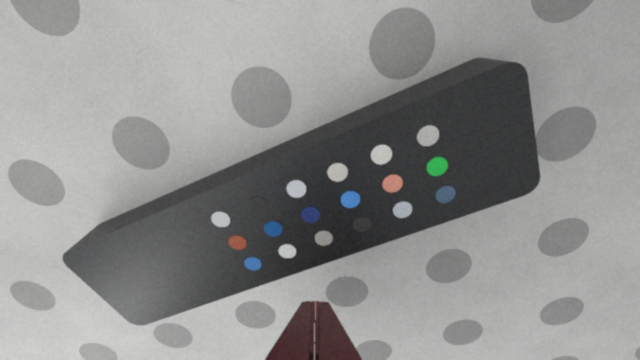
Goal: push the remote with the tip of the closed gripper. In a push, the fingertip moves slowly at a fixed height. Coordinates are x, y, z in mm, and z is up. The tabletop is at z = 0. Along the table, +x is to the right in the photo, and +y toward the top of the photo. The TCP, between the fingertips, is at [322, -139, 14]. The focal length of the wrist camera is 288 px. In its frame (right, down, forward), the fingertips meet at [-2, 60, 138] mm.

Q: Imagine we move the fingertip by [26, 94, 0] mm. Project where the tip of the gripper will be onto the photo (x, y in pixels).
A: [391, 105]

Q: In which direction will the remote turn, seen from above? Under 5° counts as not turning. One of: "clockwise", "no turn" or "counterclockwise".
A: counterclockwise

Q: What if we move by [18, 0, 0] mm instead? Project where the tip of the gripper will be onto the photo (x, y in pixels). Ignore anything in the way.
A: [353, 305]

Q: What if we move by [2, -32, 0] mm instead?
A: [320, 347]
